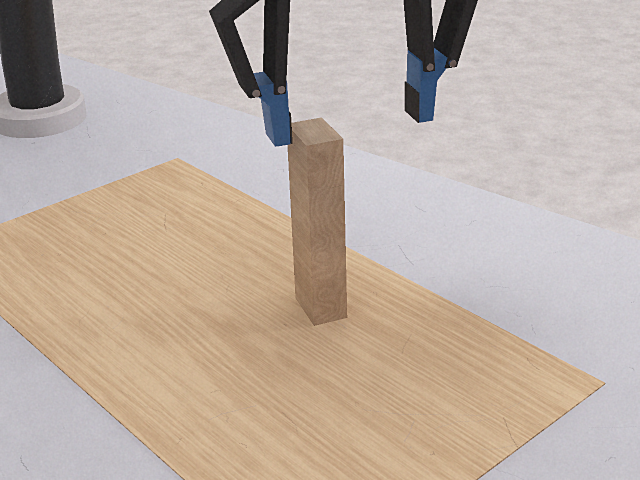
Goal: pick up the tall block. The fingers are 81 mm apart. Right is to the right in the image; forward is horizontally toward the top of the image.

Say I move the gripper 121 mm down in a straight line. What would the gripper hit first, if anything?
The tall block
